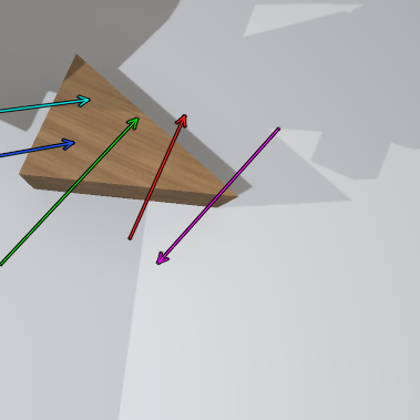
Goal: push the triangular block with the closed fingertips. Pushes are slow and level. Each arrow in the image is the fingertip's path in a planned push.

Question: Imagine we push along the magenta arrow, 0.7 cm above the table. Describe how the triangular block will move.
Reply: It slides, and turns clockwise by about 45° (seen from above).
